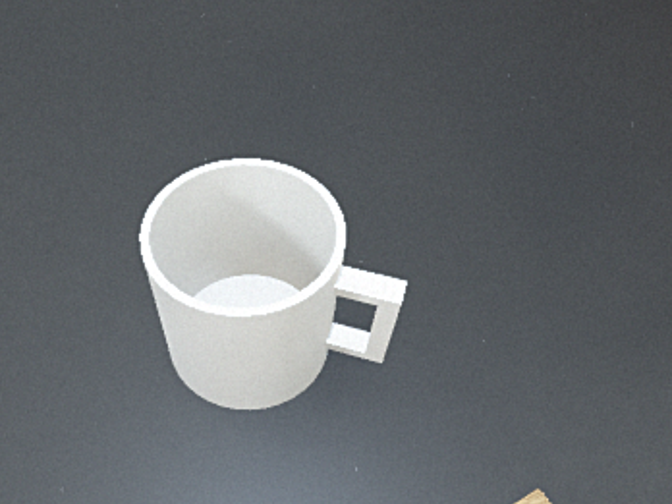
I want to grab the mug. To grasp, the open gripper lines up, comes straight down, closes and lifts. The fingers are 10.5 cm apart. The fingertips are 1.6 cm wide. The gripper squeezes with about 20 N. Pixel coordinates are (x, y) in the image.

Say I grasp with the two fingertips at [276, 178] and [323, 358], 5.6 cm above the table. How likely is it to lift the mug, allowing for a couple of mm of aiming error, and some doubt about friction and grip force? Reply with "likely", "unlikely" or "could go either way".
could go either way
